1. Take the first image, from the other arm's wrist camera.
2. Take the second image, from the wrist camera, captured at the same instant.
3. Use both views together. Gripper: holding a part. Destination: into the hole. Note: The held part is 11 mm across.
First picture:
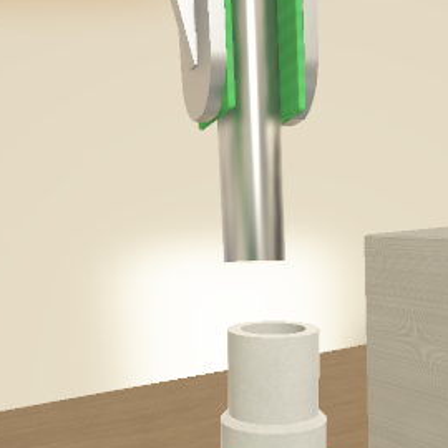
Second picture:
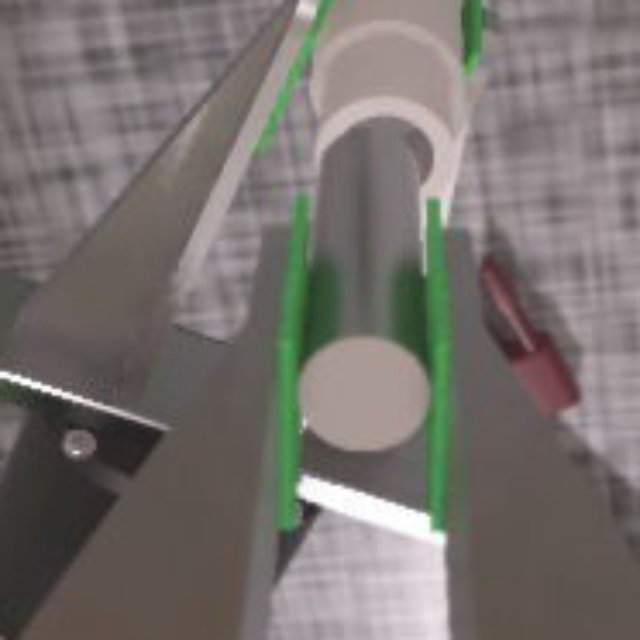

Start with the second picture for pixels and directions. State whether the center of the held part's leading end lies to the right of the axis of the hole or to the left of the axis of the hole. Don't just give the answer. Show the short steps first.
Tip at (368, 174), hole at (384, 158)
Gap along the axis ≈ 11.1 mm
Pushed straight in, it lands at (370, 122)
Its miss has a component of 15.4 px to the left
Scale that way ≈ 8.67 px/mm
Offset = 15.4 / 8.67 = 1.8 mm
Answer: left
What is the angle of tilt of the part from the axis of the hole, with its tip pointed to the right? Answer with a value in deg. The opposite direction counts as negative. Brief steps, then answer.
Tip at (368, 174)
30 mm back along its center line: (365, 307)
If it were straight, that would be at (359, 346)
The difference has a component of 4.6 px to the right
At about 10.89 px/mm, that's 4.6 / 10.89 = 0.4 mm
Its back end leans asin(0.4 / 30) = 1° that way, so its tip points to the left
Answer: -1
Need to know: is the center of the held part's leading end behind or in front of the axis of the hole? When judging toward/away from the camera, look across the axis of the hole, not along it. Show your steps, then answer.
The second picture: tip at (368, 174), hole at (384, 158)
The first picture: tip at (254, 262), hole at (273, 328)
Let g be the gap along the axis, d the offset away from the second picture's camera, and s the offset to the right in the second picture
s ≈ -1.8 mm
In the second picture it looks 1.8 mm out along the axis: 0.52 g + 0.85 d + 0.01 s = 1.8
In the first picture it looks 11.6 mm out along the axis: 0.98 g - 0.17 d + 0.06 s = 11.6
Solving: g = 11.1 mm, d = -4.7 mm
Answer: in front
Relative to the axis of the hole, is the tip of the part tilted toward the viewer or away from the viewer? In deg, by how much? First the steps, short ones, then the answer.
If it were straight, the part would be seen about 32° from end-on
It's seen about 24° from end-on
Its back end leans 32 - 24 = 8° toward the viewer, so its tip points away from the viewer
Answer: away, 8°
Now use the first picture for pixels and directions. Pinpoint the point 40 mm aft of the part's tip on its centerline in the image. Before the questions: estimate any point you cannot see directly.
(244, 20)
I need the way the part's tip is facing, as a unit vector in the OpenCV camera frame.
[0.04, 0.99, 0.16]
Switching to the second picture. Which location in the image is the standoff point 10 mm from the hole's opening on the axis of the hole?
(383, 205)
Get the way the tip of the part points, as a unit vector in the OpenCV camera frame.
[0.00, -0.38, 0.93]
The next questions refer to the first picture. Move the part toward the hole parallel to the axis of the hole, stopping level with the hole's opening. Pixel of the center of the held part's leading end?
(255, 324)
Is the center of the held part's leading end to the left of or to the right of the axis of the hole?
left
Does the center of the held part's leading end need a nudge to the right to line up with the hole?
yes
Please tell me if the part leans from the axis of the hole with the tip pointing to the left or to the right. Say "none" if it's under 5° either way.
none
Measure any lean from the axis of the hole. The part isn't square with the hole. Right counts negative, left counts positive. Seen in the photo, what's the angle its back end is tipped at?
2°
